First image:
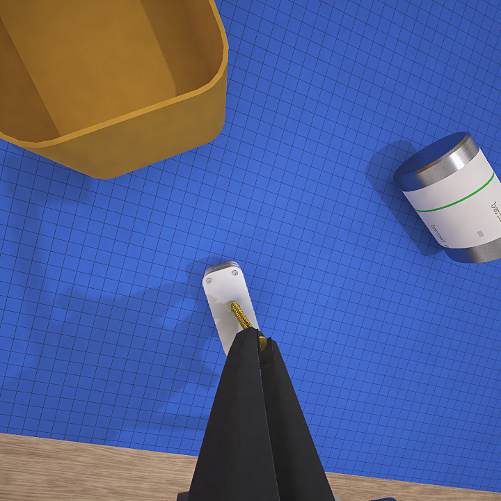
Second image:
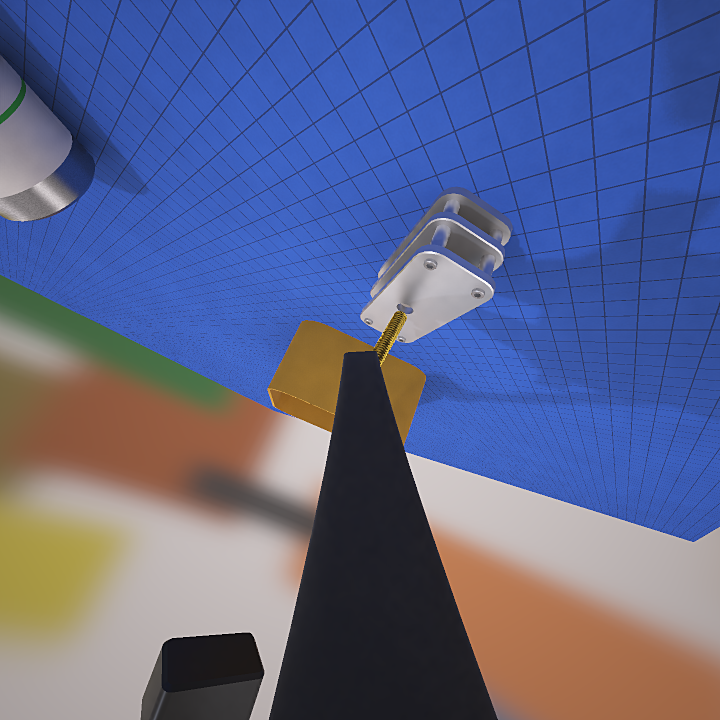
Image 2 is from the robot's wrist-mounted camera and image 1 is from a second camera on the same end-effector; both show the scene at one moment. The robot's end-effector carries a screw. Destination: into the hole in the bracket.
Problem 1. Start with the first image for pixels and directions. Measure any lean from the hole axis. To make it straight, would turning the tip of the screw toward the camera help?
No

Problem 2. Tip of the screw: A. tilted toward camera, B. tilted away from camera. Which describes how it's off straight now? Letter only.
A

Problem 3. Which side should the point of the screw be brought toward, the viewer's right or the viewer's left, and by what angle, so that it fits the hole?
The viewer's right, 13°

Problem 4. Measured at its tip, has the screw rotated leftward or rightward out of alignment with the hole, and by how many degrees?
Leftward, 13°

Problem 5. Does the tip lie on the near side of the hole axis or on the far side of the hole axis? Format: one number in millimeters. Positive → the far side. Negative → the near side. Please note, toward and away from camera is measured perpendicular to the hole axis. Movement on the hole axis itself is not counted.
-3

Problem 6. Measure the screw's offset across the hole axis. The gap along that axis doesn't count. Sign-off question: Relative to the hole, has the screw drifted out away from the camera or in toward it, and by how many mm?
In toward the camera, 3 mm

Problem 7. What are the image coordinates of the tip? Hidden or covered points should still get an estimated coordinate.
(233, 305)

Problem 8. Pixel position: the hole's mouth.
(235, 308)

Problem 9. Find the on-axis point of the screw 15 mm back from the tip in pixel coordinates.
(241, 317)

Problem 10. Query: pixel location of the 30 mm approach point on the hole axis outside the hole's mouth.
(239, 325)

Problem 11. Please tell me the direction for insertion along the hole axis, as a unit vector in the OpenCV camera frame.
[-0.14, -0.09, 0.99]

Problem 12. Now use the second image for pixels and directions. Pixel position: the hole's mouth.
(404, 308)

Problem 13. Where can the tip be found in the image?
(400, 316)

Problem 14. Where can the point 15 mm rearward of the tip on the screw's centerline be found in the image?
(388, 337)

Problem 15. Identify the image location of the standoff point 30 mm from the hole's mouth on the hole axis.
(380, 371)

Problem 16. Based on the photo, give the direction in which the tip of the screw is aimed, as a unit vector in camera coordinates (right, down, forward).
[0.41, -0.67, 0.62]

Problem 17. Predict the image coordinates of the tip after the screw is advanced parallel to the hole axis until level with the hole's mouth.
(402, 312)

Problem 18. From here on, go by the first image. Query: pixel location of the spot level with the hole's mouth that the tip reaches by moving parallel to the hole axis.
(233, 304)

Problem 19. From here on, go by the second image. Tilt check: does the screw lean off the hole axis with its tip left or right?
Right

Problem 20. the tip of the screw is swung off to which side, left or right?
right
